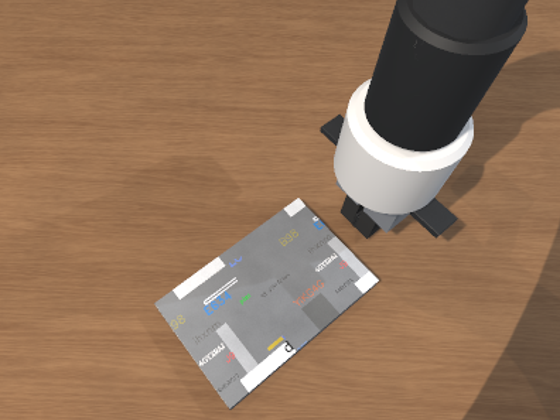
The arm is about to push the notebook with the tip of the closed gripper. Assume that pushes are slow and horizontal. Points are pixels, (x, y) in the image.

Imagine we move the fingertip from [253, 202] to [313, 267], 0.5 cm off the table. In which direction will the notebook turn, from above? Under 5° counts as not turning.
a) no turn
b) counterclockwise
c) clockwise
c
